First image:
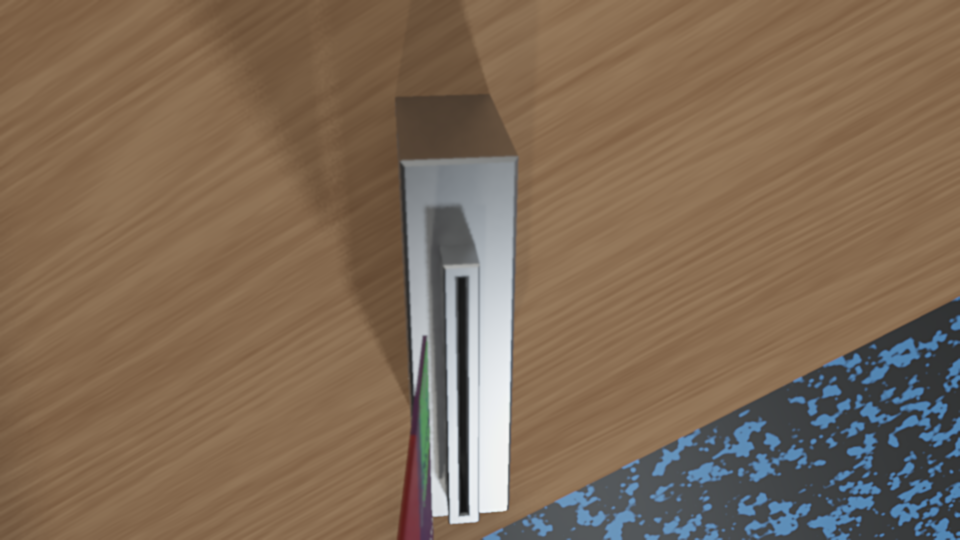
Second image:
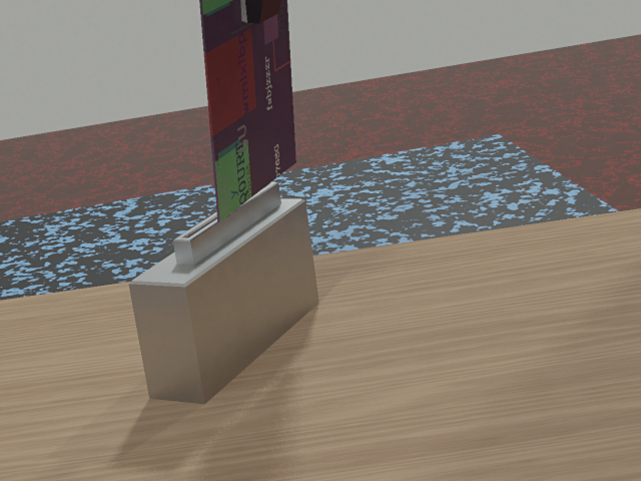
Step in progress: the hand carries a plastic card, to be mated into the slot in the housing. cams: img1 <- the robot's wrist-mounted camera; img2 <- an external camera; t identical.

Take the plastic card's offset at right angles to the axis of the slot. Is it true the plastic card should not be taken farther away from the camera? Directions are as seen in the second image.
Yes
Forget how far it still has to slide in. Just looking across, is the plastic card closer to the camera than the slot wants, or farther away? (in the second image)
farther away
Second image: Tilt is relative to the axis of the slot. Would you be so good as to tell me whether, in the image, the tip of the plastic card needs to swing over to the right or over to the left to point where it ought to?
It needs to swing 4° over to the right.
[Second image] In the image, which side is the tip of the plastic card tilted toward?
Left
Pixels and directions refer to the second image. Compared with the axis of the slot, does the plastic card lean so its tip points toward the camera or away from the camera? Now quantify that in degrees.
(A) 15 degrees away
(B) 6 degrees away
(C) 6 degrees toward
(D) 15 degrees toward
B
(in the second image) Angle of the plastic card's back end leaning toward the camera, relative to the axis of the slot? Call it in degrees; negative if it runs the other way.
+6
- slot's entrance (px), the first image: [463, 406]
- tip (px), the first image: [428, 460]
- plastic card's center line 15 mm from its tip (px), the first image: [424, 516]
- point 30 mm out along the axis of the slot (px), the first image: [482, 528]
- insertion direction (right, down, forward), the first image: [-0.11, -0.46, 0.88]
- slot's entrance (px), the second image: [228, 209]
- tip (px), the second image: [259, 191]
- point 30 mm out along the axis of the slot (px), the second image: [214, 119]
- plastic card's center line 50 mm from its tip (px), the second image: [248, 42]
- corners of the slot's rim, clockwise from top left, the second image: [184, 236], [264, 184], [268, 184], [188, 236]
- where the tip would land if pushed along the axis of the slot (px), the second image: [260, 200]
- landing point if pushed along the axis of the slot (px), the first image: [427, 448]
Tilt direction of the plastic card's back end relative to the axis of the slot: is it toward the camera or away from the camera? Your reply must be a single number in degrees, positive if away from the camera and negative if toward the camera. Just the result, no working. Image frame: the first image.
-4
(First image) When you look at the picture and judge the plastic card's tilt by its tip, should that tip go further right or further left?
The tip should go further left.
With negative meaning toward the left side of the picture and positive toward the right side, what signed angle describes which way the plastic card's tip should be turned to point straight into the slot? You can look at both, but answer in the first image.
-6°
